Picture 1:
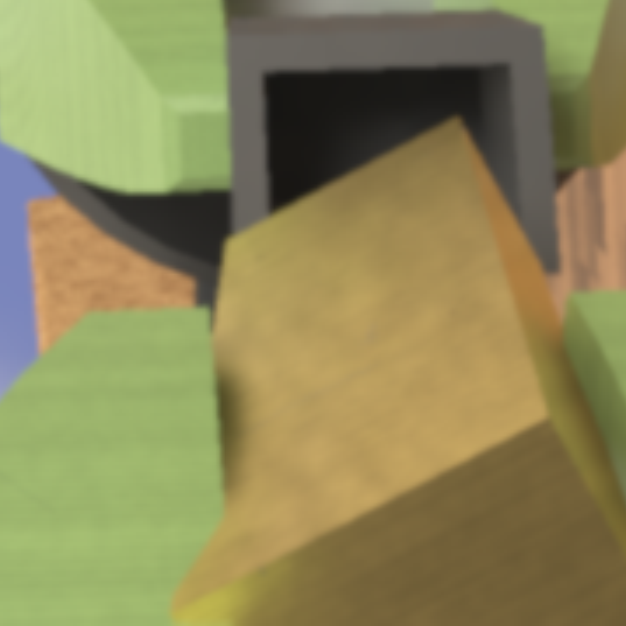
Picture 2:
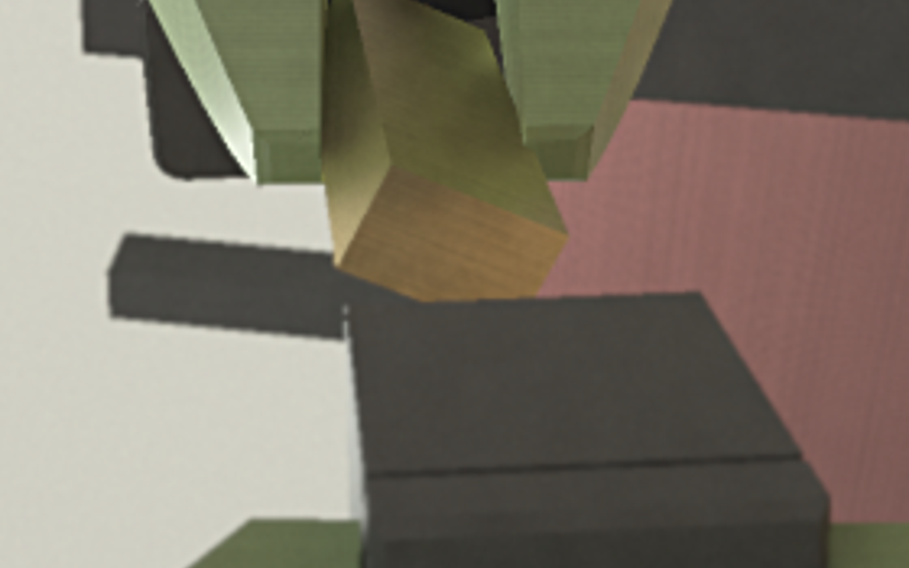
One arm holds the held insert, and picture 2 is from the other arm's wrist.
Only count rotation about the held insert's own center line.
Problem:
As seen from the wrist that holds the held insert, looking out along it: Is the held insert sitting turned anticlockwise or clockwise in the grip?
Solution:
anticlockwise
